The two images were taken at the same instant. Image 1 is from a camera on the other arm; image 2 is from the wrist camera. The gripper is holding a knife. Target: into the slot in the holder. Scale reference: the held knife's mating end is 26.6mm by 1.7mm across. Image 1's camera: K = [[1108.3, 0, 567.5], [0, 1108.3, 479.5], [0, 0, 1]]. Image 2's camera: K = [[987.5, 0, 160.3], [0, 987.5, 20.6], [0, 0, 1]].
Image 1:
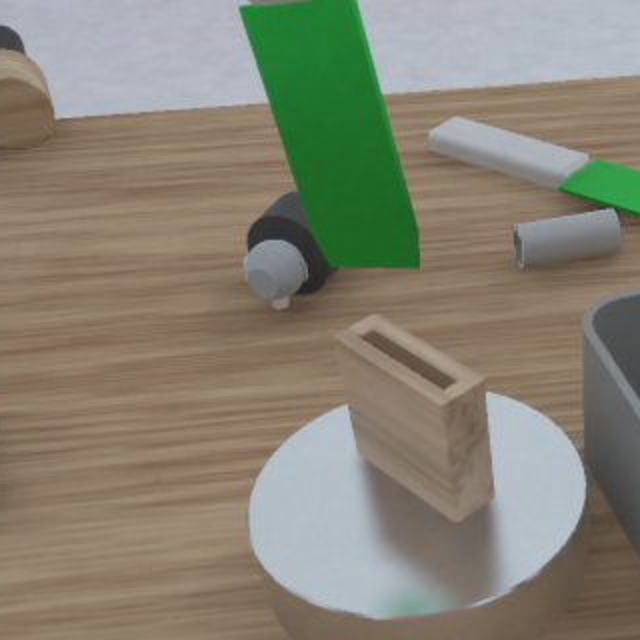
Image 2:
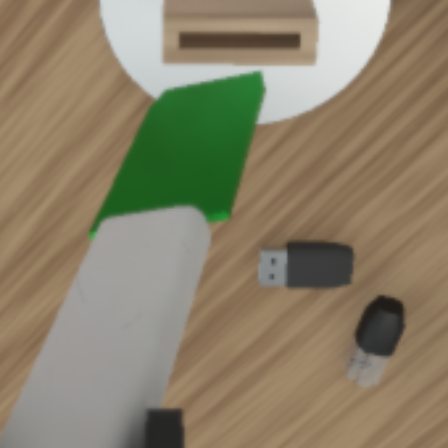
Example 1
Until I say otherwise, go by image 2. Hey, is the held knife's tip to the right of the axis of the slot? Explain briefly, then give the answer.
Tip at (213, 81), slot at (239, 41)
Gap along the axis ≈ 19.9 mm
Pushed straight in, it lands at (211, 41)
Its miss has a component of 28.6 px to the left
Scale that way ≈ 4.15 px/mm
Offset = 28.6 / 4.15 = 6.9 mm
So: No
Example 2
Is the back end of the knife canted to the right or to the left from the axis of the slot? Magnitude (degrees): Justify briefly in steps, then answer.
Tip at (213, 81)
50 mm back along its center line: (162, 213)
If it were straight, that would be at (221, 217)
The difference has a component of 58.7 px to the left
At about 5.6 px/mm, that's 58.7 / 5.6 = 10.5 mm
Its back end leans asin(10.5 / 50) = 12° that way, so its tip points to the right
So: Left, 12 degrees
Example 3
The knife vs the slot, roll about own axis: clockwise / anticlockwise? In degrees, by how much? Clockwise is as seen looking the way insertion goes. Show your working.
Across its tip, its midline runs from (167, 90) to (261, 71)
Matched to the slot, that would run from (164, 75) to (263, 86)
So it's rolled about 19° anticlockwise
So: Anticlockwise, 19 degrees
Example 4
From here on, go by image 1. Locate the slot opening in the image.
(406, 356)
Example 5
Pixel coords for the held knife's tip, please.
(374, 267)
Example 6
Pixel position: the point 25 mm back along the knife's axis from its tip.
(340, 151)
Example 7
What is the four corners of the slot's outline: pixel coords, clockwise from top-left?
(358, 335), (373, 327), (458, 379), (443, 388)
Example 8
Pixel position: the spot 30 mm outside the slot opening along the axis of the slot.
(388, 236)
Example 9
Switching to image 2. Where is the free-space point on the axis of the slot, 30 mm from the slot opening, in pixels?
(247, 104)
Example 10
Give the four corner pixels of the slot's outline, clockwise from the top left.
(179, 33), (300, 34), (299, 50), (179, 49)
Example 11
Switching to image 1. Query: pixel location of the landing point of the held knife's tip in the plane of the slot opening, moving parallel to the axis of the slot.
(387, 344)
